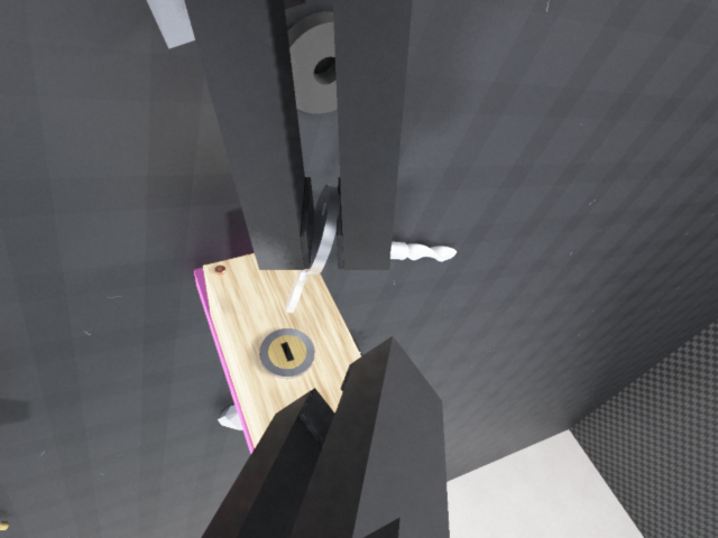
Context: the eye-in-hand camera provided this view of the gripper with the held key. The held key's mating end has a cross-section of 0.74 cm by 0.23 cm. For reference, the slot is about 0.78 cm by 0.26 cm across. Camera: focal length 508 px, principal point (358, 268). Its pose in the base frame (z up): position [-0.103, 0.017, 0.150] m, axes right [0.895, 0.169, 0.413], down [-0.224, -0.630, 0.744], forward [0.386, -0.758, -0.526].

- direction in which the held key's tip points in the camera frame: [-0.34, 0.66, 0.67]
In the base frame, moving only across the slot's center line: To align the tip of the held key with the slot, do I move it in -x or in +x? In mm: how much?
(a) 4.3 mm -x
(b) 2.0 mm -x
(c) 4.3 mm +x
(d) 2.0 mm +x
a
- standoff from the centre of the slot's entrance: 8.8 mm
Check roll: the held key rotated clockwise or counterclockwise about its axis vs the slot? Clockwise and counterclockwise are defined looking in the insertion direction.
clockwise
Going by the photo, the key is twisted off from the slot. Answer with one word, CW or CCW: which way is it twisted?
CW
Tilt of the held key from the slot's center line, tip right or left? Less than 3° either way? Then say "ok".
left
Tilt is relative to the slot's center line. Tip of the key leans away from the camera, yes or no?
No
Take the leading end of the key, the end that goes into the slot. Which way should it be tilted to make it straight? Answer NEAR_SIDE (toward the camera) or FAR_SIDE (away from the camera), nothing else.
FAR_SIDE
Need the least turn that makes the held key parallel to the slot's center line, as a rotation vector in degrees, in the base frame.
[0, 0, 13]
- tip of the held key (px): (289, 309)
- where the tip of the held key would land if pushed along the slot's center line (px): (288, 323)
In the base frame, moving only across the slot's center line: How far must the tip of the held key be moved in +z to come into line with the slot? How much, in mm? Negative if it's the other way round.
11.2
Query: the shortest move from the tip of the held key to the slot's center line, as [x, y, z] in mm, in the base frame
[-4.3, -0.1, 11.2]
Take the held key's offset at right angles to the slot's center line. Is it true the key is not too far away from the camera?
No
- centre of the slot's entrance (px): (287, 351)
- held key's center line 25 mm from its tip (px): (308, 263)
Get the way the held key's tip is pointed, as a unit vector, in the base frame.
[-0.19, -0.98, 0.00]
